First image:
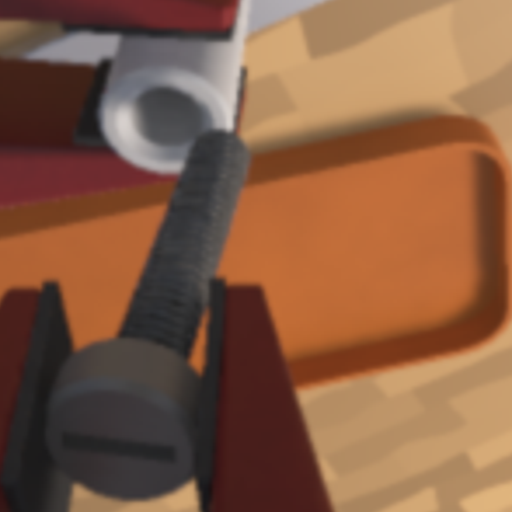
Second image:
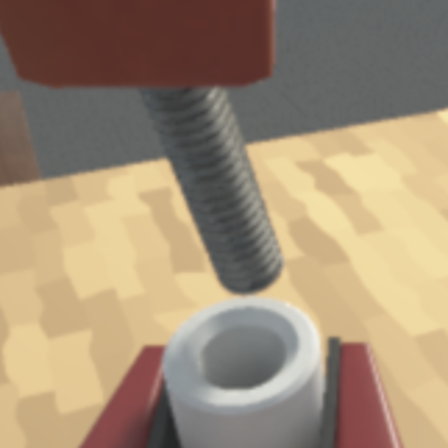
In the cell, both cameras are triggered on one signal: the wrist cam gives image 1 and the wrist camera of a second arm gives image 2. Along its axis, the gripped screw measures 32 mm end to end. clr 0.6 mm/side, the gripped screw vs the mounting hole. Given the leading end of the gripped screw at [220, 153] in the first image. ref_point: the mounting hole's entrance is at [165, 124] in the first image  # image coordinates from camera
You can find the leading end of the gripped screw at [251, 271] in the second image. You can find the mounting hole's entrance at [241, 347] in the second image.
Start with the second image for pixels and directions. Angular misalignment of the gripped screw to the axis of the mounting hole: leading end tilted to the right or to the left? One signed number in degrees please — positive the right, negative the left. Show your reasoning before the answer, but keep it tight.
Leading end at [251, 271]
10 mm back along its center line: [212, 168]
If it were straight, that would be at [234, 158]
The difference has a component of 22.8 px to the left
At about 15.61 px/mm, that's 22.8 / 15.61 = 1.5 mm
Its tail end leans asin(1.5 / 10) = 9° that way, so its leading end points to the right
Final answer: 9

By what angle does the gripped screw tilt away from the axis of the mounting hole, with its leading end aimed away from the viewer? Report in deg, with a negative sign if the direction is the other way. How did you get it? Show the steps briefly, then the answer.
Leading end at [251, 271]
10 mm back along its center line: [212, 168]
If it were straight, that would be at [234, 158]
The difference has a component of 5.1 px toward the viewer
At about 8.91 px/mm, that's 5.1 / 8.91 = 0.6 mm
Its tail end leans asin(0.6 / 10) = 3° that way, so its leading end points away from the viewer
Final answer: 3

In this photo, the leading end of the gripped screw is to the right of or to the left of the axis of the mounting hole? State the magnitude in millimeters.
Right, 1.6 mm

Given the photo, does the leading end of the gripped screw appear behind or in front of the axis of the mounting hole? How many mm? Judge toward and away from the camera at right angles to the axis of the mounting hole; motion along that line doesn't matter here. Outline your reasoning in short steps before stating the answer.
The second image: leading end at [251, 271], mounting hole at [241, 347]
The first image: leading end at [220, 153], mounting hole at [165, 124]
Let g be the gap along the axis, d the offset away from the second image's camera, and s the offset to the right in the second image
s ≈ 1.6 mm
In the second image it looks 5.2 mm out along the axis: 0.69 g + 0.72 d - 0.01 s = 5.2
In the first image it looks 1.4 mm out along the axis: 0.63 g - 0.33 d + 0.71 s = 1.4
Solving: g = 2.8 mm, d = 4.6 mm
Final answer: Behind, 4.6 mm
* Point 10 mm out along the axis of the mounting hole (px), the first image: [148, 206]
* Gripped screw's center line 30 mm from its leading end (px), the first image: [126, 423]
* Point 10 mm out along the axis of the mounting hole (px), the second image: [221, 238]
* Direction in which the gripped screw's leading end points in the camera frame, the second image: [0.16, 0.73, 0.66]
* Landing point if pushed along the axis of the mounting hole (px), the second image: [256, 299]
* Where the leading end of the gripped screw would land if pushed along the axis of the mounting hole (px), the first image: [224, 132]
